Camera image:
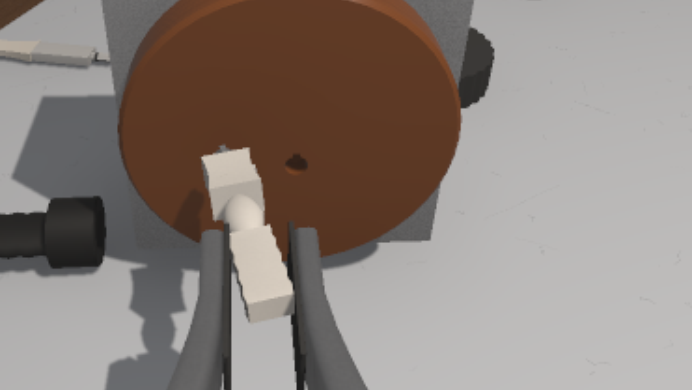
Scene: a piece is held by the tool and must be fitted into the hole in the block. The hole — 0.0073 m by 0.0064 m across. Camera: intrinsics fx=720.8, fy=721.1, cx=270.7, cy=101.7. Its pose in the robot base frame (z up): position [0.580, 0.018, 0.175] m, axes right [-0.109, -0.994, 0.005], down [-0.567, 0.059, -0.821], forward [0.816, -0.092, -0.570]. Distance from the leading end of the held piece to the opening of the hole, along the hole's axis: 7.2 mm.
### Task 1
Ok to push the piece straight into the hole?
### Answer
No. Swing the piece's back end 9.9° left and 9.7° to the far side, pivoting on its tip. Roll it 4.8° clockwise, as seen from its back end. Shift the piece 19.3 mm right and 10.2 mm to the far side. Then push it straight in.
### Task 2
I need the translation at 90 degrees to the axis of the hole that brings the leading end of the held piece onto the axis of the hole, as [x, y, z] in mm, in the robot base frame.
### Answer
[-1.3, -19.6, -9.5]
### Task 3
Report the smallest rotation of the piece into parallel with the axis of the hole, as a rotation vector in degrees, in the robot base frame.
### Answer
[-1, -10, -10]
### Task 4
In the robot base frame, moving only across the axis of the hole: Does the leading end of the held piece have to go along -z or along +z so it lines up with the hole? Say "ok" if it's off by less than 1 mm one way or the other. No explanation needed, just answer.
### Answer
-z
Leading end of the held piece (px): (223, 157)
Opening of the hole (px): (296, 165)
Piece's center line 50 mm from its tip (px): (261, 276)
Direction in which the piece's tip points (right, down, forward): [-0.21, -0.41, 0.89]
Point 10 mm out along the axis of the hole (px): (298, 189)
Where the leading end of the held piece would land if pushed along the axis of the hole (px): (224, 140)
